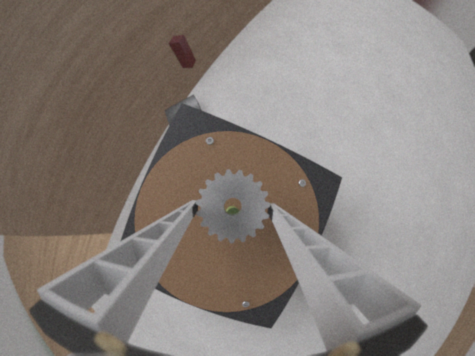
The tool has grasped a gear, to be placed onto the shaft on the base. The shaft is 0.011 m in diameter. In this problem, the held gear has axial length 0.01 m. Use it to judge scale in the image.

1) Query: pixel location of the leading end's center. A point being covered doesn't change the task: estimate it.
(232, 205)
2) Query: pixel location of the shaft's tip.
(233, 214)
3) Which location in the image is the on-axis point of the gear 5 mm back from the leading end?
(232, 206)
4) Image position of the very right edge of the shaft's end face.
(241, 214)
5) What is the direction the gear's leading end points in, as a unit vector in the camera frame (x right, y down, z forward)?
[0.00, 0.08, 1.00]
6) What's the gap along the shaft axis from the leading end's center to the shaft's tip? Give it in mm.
Hard to tell when looking along the axis: roughly 3 to 18 mm. A look from the side would help.
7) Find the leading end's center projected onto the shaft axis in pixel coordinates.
(234, 216)
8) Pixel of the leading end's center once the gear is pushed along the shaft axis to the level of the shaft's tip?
(232, 205)
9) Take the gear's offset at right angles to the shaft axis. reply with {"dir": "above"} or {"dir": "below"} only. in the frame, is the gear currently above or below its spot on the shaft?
{"dir": "above"}
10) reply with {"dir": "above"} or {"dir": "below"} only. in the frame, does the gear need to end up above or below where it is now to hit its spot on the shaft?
{"dir": "below"}
